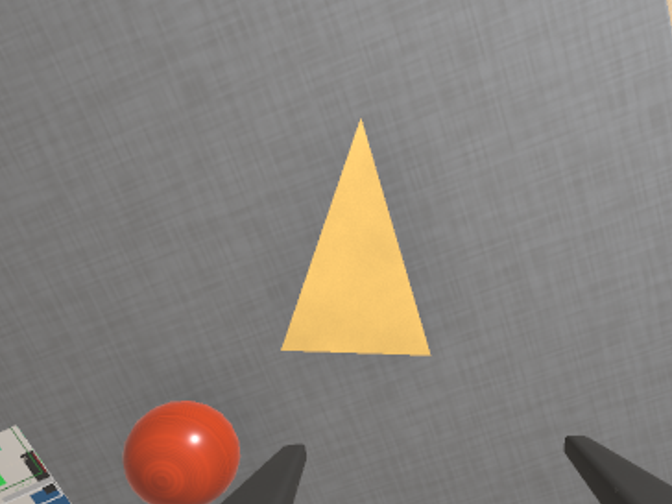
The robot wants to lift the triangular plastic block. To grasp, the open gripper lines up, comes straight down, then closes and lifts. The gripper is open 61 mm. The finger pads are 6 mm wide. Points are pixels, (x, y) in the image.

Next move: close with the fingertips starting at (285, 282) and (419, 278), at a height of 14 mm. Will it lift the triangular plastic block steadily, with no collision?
Yes.
